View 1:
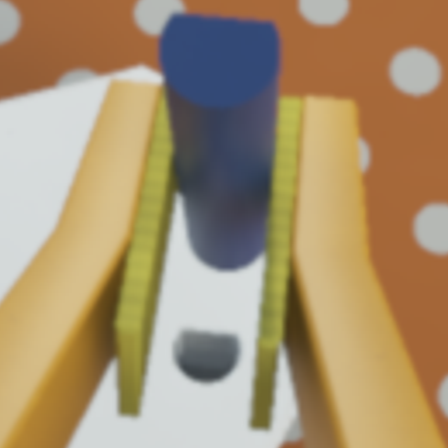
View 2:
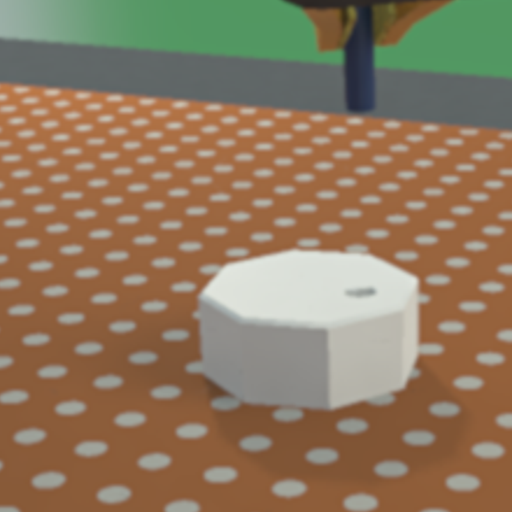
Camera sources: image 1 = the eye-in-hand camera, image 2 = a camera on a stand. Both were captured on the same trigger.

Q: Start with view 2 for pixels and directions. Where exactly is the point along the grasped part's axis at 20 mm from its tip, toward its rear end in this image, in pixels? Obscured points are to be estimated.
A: (358, 51)
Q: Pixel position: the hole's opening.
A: (360, 291)
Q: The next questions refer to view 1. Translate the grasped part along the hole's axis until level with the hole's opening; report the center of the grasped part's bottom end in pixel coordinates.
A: (212, 351)
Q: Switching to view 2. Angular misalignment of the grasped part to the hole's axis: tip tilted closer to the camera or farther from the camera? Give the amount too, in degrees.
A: 4.8° farther
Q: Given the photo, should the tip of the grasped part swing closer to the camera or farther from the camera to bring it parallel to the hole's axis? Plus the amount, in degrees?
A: 4.8° closer
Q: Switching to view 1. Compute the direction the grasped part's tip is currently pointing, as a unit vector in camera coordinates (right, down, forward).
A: [-0.02, 0.48, 0.88]
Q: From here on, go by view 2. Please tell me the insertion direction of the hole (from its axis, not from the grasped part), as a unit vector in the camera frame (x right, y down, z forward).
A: [0.01, 0.90, 0.43]
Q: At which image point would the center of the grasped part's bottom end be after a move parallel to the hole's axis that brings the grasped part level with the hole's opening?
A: (362, 291)
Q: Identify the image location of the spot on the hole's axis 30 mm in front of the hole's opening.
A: (359, 213)
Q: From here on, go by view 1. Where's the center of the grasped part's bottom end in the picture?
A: (227, 232)
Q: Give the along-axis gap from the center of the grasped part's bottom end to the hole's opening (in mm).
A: 69
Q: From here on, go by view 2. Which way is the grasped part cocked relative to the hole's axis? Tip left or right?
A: right
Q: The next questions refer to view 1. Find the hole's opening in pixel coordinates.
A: (206, 350)
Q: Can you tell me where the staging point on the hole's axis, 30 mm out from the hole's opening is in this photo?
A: (211, 306)
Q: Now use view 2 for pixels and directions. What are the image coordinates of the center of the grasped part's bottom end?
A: (360, 107)
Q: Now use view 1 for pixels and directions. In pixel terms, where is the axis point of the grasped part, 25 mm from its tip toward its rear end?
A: (225, 181)
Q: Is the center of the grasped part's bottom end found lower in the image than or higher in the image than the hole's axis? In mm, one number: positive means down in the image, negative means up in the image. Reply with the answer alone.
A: 0
